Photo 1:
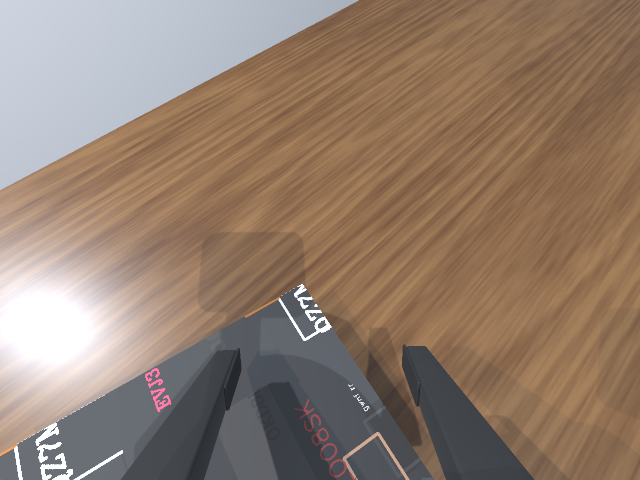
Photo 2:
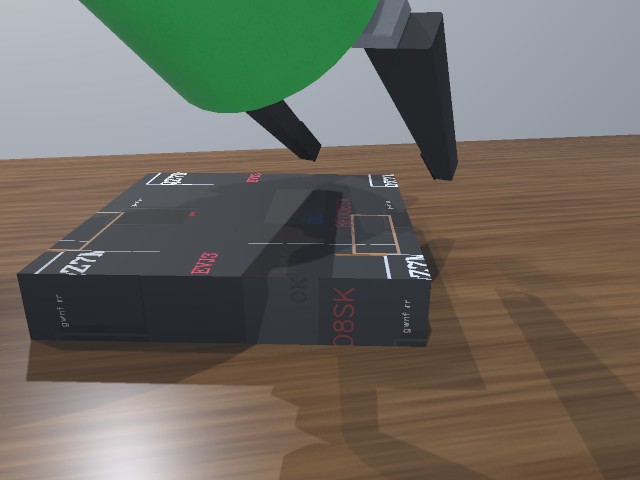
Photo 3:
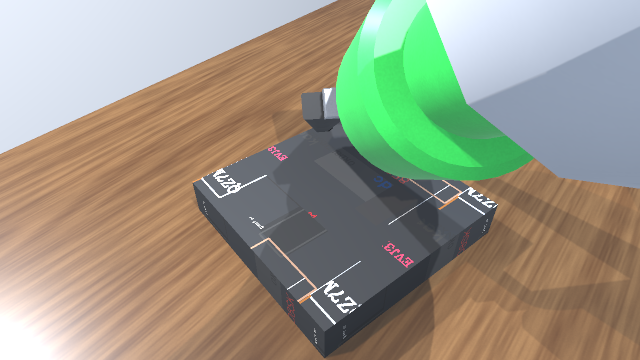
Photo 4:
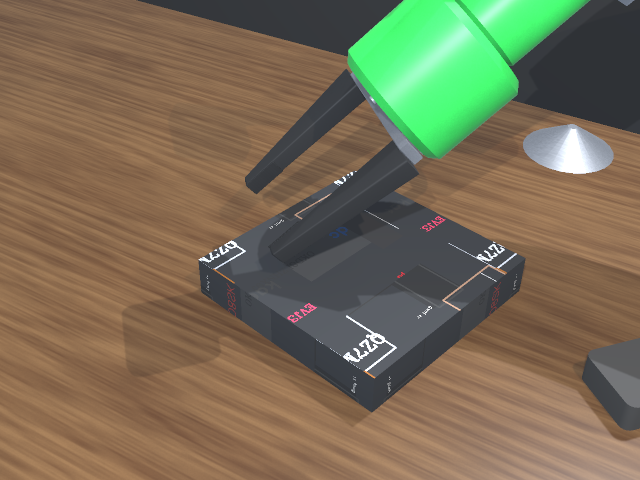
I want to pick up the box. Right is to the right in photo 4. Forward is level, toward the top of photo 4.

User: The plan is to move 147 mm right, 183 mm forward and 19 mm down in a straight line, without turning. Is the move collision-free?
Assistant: Yes
